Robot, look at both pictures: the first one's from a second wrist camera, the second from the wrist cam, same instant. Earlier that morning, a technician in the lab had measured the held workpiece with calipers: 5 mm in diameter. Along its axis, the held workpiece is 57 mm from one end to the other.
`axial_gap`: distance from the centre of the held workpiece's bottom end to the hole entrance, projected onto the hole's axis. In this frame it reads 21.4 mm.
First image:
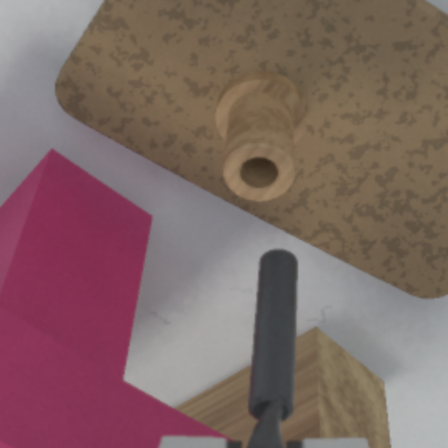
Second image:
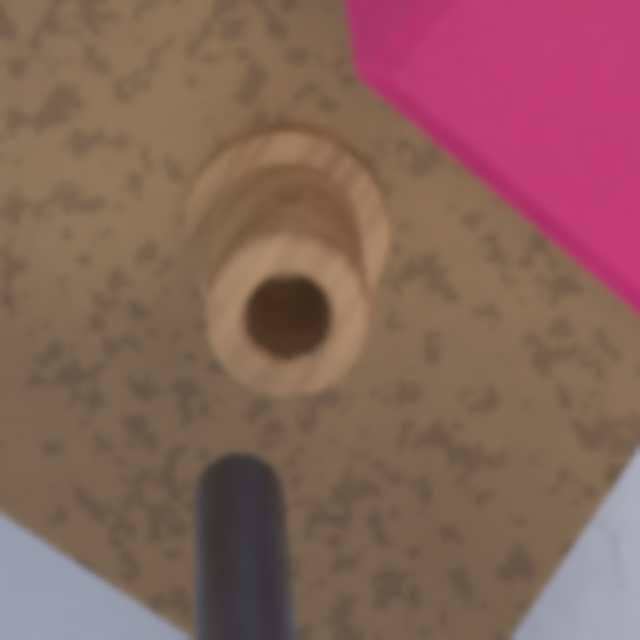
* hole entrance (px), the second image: (288, 317)
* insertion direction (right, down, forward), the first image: [0.02, -0.41, 0.91]

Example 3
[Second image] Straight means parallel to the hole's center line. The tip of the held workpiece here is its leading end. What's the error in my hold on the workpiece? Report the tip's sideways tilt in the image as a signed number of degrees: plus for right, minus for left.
-2°
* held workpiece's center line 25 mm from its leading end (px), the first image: (270, 407)
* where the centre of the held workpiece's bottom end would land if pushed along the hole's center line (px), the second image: (242, 340)
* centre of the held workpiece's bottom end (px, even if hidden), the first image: (278, 261)
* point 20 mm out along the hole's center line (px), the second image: (292, 456)

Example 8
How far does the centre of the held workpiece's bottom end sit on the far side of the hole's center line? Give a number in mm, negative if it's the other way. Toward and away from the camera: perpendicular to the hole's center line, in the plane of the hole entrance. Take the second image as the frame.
1.4

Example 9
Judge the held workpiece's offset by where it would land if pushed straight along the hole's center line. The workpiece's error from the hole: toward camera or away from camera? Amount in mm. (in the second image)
Away from camera, 1.4 mm.
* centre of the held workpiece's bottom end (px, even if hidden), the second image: (239, 493)
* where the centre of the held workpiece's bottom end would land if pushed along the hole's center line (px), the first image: (279, 166)
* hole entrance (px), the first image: (258, 174)
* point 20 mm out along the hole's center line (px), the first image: (255, 262)
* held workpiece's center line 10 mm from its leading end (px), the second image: (243, 585)
